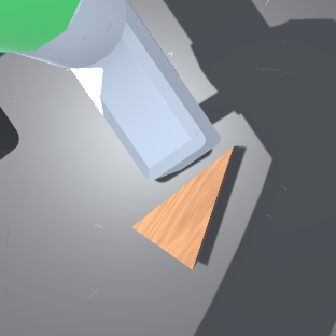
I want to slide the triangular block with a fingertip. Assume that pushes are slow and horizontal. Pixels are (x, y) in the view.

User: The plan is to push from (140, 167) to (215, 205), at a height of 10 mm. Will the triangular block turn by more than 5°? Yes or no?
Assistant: Yes
